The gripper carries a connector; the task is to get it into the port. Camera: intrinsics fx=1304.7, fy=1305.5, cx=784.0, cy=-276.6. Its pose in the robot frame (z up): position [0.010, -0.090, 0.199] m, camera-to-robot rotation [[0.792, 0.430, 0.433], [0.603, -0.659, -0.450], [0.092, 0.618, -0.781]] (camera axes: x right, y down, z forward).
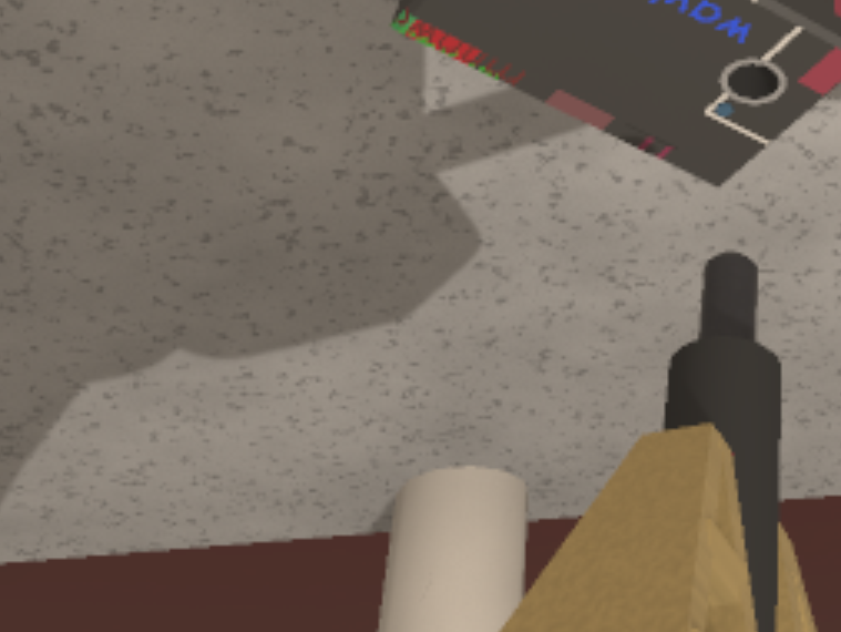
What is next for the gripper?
Shift the connector 1.3 mm right and 0.9 mm away from the camera. Then push it straight in.
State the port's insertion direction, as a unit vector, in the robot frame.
[0.14, 0.00, -0.99]
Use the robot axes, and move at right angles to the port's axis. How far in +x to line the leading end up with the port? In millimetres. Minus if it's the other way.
1.5
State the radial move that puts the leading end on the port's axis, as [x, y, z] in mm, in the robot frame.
[1.5, 0.0, 0.2]
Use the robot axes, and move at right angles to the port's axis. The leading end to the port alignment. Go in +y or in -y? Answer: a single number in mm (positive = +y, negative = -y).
0.0
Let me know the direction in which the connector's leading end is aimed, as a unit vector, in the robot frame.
[0.14, 0.00, -0.99]
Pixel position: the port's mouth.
(753, 81)
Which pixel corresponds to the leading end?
(731, 263)
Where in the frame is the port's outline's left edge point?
(727, 80)
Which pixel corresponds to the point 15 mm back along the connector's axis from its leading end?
(723, 410)
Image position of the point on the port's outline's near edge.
(754, 63)
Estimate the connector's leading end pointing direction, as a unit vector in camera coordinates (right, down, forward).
[0.02, -0.56, 0.83]
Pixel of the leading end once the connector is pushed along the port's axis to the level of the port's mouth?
(742, 75)
